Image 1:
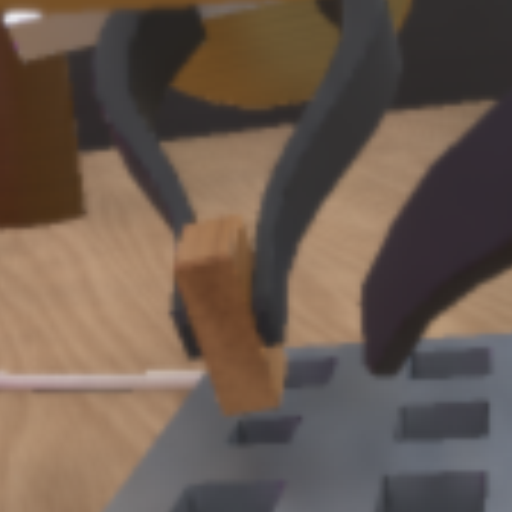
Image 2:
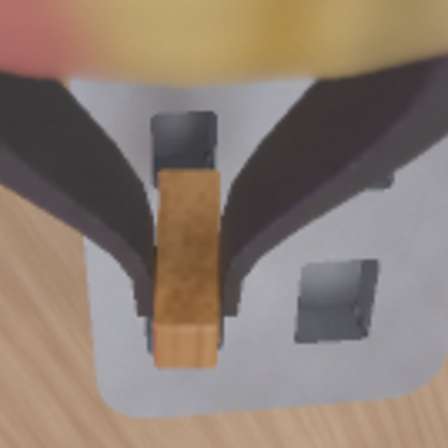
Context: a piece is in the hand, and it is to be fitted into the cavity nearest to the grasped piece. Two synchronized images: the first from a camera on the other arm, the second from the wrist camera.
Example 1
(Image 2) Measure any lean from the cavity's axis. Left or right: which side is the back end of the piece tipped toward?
Left

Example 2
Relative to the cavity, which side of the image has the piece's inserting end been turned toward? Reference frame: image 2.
Right

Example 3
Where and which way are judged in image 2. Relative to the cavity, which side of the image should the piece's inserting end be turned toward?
Left

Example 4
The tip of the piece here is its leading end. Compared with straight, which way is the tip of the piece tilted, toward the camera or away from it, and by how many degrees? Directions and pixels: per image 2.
Toward the camera, 18°

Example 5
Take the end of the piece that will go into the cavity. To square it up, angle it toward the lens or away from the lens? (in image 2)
Away from the lens

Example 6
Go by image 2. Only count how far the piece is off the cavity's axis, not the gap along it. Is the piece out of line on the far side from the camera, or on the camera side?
On the far side from the camera, 3.2 mm.

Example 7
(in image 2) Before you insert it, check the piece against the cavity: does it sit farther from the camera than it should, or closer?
Farther

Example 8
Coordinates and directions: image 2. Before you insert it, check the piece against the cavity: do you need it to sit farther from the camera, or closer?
Closer
